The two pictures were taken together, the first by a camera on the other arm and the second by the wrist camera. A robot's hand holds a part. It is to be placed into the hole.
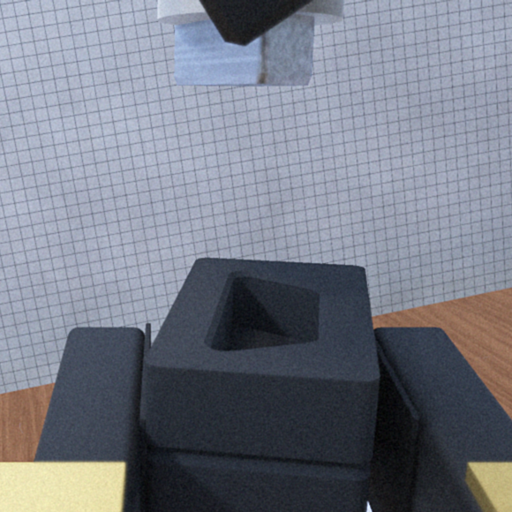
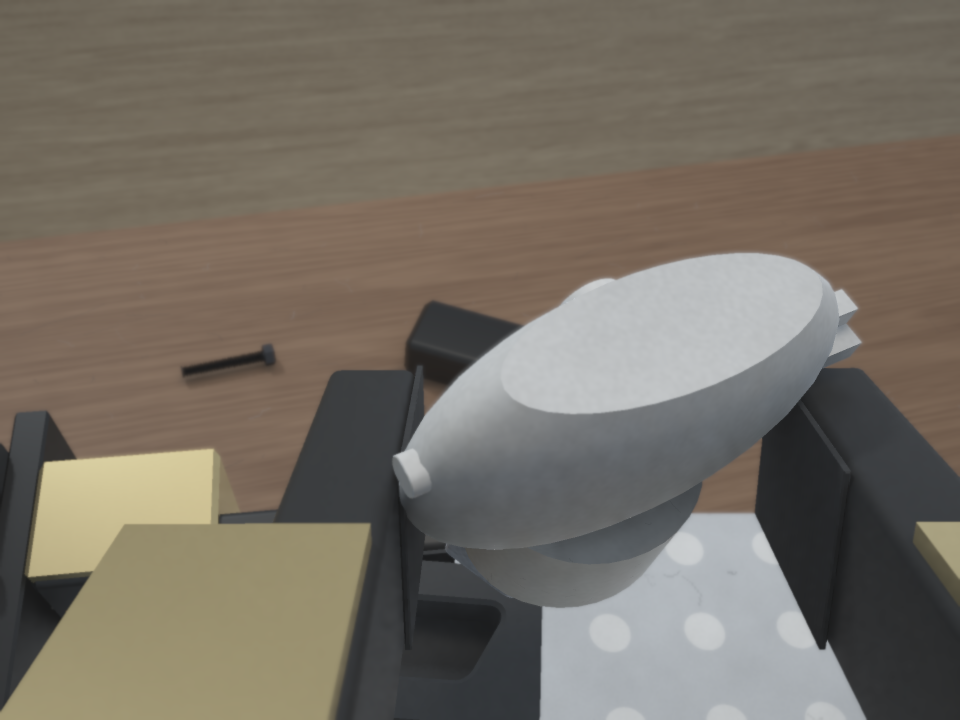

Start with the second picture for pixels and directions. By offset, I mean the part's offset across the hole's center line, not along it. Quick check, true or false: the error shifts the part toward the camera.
False
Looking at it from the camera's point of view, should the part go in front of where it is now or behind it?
front
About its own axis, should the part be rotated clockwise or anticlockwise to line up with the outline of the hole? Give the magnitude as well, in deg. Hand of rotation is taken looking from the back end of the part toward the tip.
Clockwise, 31 degrees
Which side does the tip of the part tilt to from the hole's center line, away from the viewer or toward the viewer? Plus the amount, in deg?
Toward, 1 degree
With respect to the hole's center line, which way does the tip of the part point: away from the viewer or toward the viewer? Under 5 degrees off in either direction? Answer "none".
none
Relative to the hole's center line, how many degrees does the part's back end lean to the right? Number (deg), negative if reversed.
6
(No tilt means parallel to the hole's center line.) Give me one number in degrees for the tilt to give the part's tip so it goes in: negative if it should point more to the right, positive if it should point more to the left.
-6°
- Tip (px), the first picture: x=245, y=85
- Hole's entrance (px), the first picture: x=271, y=307
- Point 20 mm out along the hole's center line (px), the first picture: x=278, y=145
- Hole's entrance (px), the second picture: x=403, y=635
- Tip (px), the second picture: x=549, y=542
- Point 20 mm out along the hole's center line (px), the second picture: x=405, y=585
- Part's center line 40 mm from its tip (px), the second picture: x=641, y=381
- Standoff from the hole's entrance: 25.0 mm
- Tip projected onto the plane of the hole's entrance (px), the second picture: x=529, y=608
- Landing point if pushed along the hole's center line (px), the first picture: x=239, y=263
